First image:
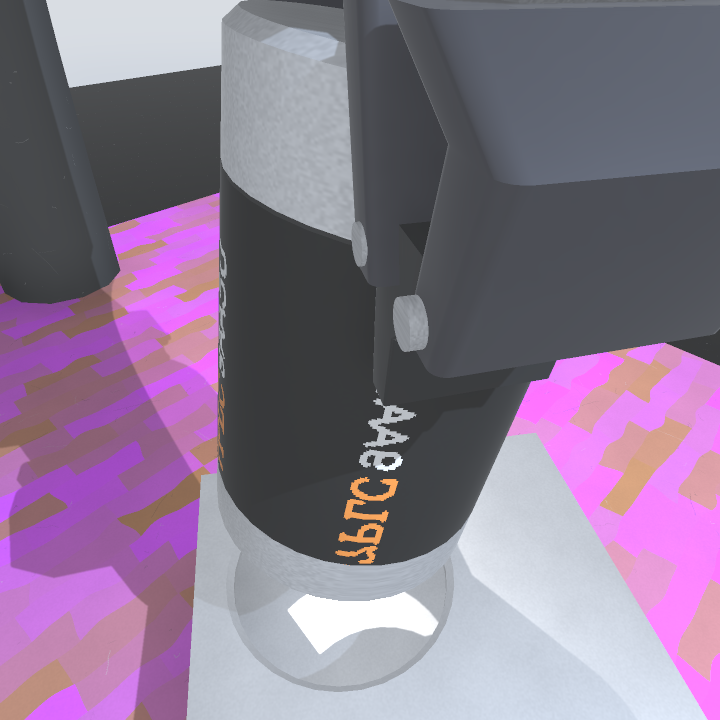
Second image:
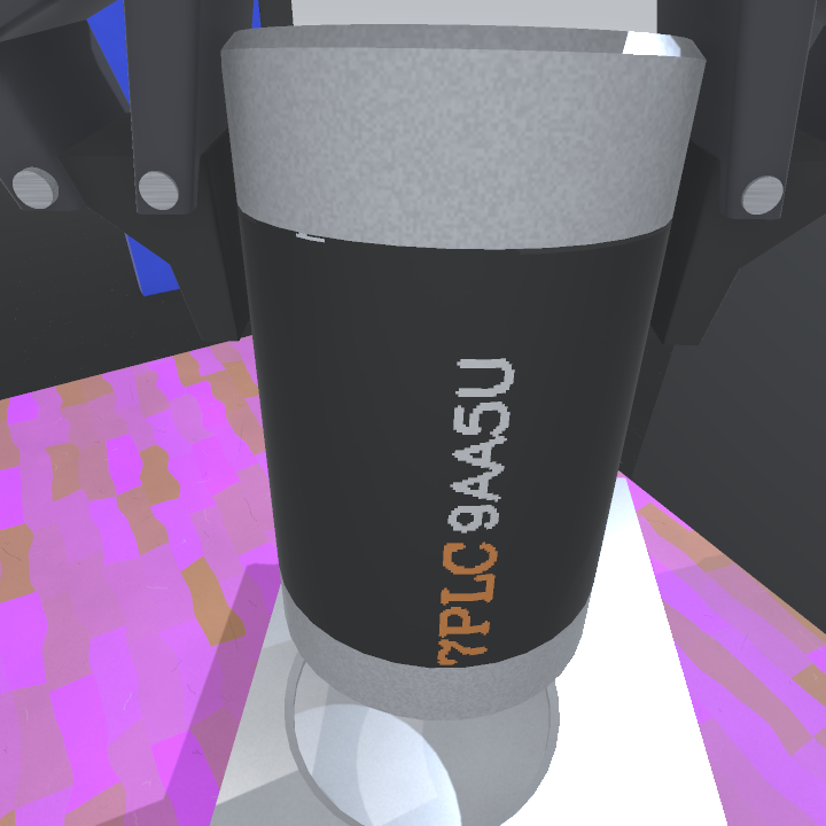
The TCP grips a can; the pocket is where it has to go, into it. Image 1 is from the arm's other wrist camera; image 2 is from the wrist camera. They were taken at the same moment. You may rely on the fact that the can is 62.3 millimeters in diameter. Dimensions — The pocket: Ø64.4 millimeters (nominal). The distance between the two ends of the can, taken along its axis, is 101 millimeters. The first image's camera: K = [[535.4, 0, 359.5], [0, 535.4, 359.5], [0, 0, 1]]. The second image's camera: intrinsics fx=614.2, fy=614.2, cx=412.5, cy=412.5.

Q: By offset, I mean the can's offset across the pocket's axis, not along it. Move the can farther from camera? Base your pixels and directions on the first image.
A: Yes

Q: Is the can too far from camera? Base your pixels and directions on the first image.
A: No

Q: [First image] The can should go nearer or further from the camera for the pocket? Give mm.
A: Further, 1.2 mm.

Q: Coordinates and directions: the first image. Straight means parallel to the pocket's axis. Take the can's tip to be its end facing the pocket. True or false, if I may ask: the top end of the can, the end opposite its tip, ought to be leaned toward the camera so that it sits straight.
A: True

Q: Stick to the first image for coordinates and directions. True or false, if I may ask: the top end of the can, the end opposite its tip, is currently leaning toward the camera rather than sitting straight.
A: False

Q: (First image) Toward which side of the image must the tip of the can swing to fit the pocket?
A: Right
